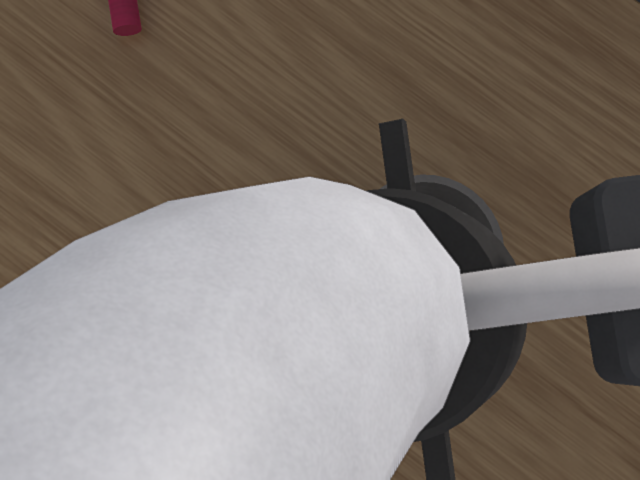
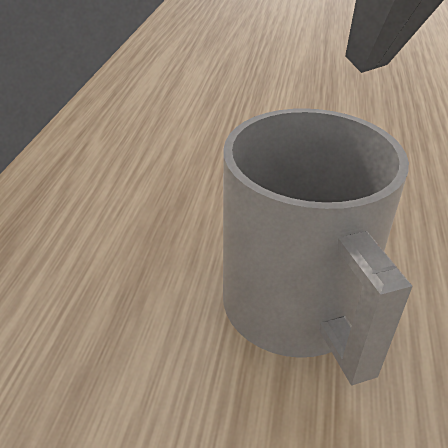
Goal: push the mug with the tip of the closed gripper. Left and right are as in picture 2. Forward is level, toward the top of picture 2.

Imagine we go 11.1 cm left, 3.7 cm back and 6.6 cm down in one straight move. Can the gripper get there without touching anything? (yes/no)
no
